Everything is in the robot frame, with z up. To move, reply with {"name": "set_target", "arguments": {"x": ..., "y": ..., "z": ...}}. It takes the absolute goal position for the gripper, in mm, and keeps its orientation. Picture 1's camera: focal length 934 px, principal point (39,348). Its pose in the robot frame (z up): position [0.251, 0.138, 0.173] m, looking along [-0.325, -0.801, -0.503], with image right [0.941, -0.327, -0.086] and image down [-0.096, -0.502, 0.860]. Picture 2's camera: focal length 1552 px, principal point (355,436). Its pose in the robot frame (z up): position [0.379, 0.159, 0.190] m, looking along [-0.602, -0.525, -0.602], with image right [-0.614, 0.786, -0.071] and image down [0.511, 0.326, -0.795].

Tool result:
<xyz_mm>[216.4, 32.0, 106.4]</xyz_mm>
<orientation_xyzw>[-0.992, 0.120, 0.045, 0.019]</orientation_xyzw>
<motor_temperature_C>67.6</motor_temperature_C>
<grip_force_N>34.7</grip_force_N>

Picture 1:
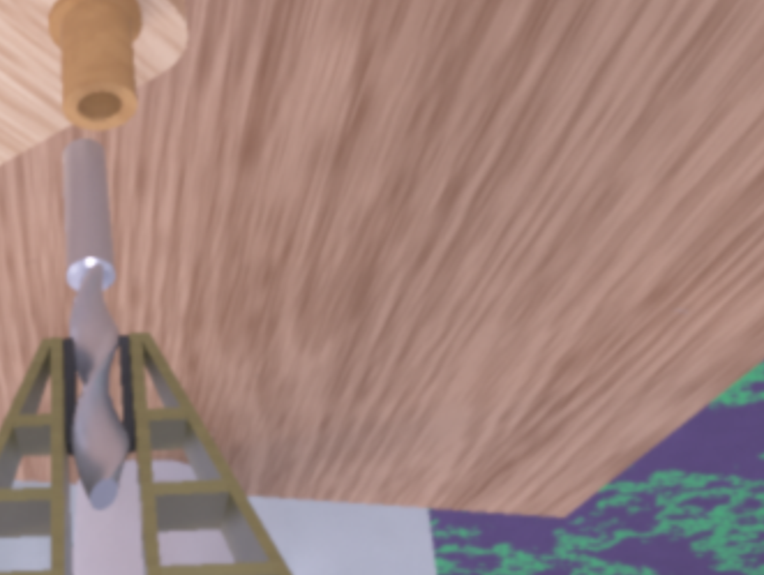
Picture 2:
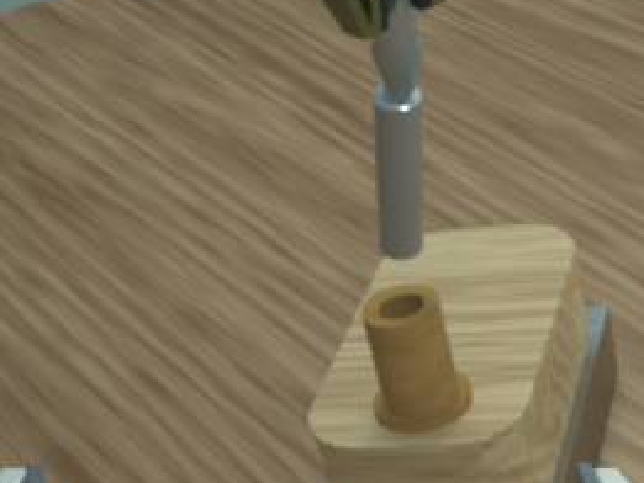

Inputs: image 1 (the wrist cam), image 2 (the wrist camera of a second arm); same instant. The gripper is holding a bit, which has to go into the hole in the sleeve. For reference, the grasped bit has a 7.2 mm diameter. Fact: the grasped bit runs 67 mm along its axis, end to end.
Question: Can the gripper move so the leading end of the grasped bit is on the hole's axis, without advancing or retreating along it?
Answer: {"name": "set_target", "arguments": {"x": 219.5, "y": 31.7, "z": 106.2}}

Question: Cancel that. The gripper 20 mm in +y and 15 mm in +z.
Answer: {"name": "set_target", "arguments": {"x": 216.4, "y": 52.0, "z": 121.4}}
